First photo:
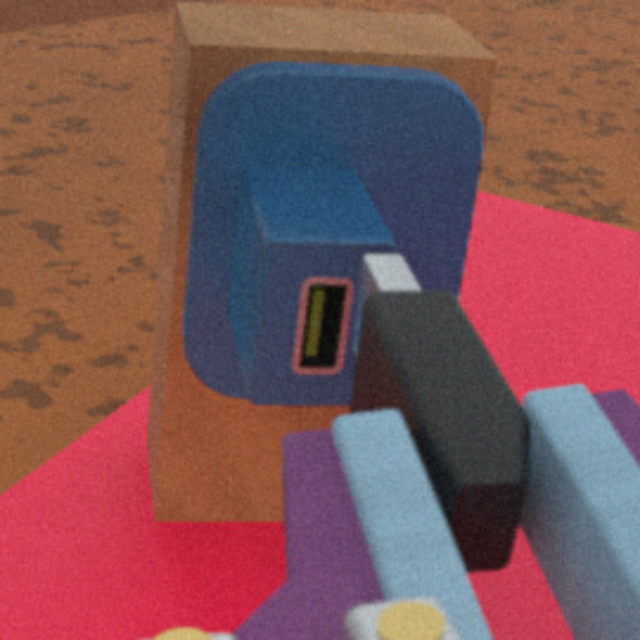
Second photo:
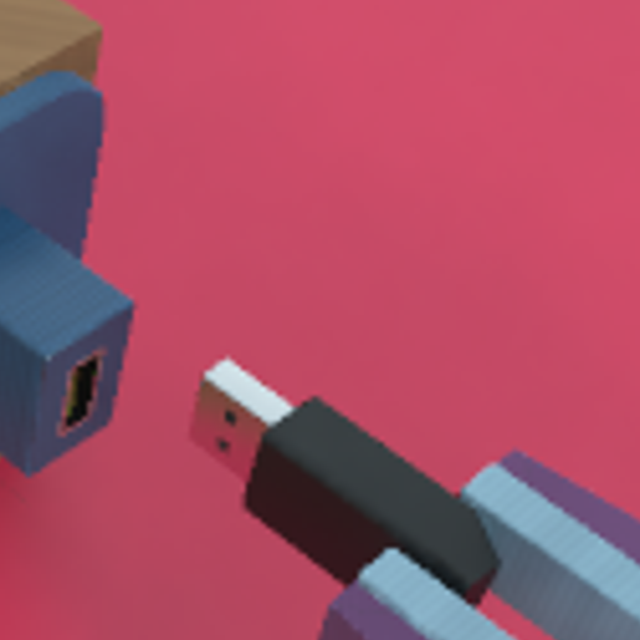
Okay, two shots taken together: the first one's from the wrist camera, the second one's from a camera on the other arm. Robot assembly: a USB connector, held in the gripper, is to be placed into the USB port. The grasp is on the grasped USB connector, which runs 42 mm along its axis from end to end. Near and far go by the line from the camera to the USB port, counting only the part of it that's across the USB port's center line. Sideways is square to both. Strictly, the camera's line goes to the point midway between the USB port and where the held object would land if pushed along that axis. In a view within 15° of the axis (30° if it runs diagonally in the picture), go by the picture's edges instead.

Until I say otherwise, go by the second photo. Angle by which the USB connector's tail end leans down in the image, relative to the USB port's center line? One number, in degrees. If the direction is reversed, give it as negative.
0

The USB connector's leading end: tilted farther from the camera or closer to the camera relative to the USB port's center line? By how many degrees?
0°

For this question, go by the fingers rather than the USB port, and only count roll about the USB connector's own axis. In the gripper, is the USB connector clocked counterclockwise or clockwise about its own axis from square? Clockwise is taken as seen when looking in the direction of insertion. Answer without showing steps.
clockwise

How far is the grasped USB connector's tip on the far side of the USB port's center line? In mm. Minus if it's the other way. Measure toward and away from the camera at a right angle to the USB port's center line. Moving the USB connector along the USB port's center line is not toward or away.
-9.5

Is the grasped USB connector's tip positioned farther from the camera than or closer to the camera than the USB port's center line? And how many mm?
9.5 mm closer
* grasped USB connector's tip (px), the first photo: x=377, y=302
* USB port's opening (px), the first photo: x=322, y=327
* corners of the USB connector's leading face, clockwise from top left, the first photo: x=363, y=254, x=402, y=254, x=389, y=348, x=352, y=349
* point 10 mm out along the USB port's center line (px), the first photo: x=336, y=365
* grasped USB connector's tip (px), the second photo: x=205, y=398
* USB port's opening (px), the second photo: x=80, y=393
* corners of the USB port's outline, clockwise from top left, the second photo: x=73, y=369, x=100, y=352, x=87, y=415, x=62, y=432
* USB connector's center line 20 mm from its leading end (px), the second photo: x=326, y=488
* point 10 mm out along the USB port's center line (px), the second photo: x=132, y=433
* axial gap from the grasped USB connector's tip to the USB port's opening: 18.9 mm
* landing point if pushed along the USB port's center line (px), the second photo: x=100, y=319
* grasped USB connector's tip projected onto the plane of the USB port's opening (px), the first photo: x=344, y=234
